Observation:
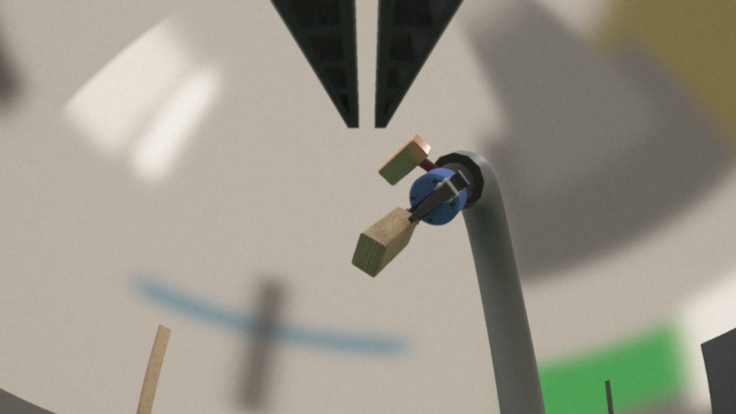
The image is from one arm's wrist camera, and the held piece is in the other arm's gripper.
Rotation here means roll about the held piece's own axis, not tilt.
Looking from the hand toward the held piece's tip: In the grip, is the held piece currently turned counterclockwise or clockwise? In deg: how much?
clockwise, 27.4 degrees
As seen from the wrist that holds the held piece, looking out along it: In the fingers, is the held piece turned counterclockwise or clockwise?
clockwise
